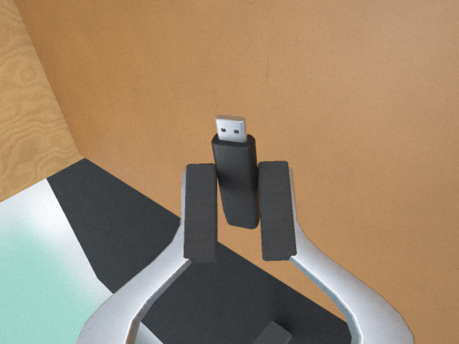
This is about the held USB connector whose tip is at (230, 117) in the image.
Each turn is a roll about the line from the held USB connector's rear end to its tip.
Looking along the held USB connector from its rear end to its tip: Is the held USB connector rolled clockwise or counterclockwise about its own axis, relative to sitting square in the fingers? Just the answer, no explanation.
Counterclockwise
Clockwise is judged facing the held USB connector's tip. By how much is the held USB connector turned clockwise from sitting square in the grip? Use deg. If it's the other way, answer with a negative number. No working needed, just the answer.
19.7
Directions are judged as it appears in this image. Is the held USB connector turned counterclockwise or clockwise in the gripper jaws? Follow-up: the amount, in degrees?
Clockwise, 19.7 degrees
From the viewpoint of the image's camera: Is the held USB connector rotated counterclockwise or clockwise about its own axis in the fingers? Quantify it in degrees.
Clockwise, 19.7 degrees
